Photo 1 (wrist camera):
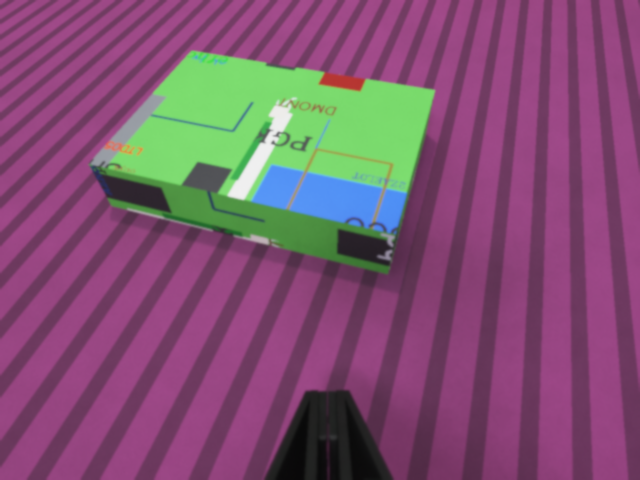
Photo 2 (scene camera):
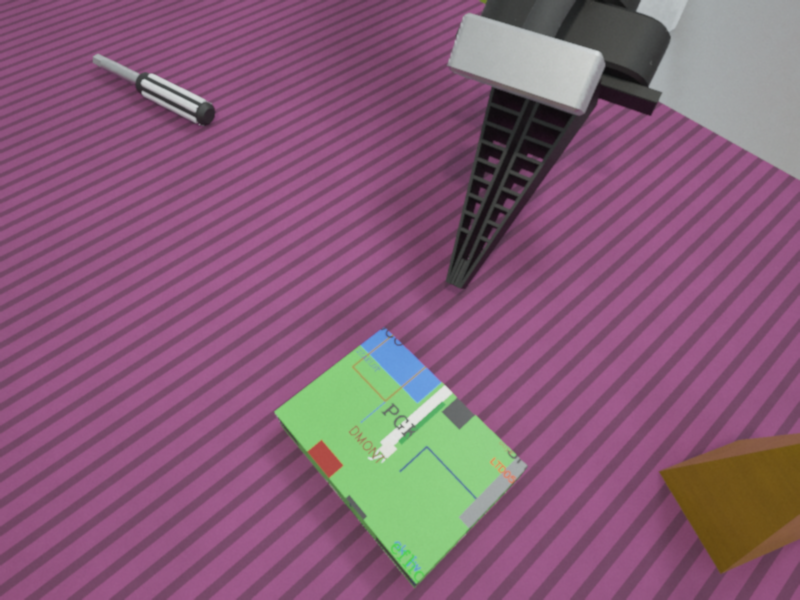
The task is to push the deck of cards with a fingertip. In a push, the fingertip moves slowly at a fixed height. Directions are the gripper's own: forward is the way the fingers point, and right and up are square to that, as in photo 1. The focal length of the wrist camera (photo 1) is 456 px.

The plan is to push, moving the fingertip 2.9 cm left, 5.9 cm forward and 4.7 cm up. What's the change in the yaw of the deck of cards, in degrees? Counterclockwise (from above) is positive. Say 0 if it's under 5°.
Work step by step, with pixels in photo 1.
The push goes from (327, 423) to (235, 183).
In photo 1, it goes mostly up.
The center of mass is at (276, 147). Projected to the push's height, it's at (275, 140).
The push's line passes left of the center of mass.
Pushing up, left of the center of mass, turns it clockwise.
Answer: -11
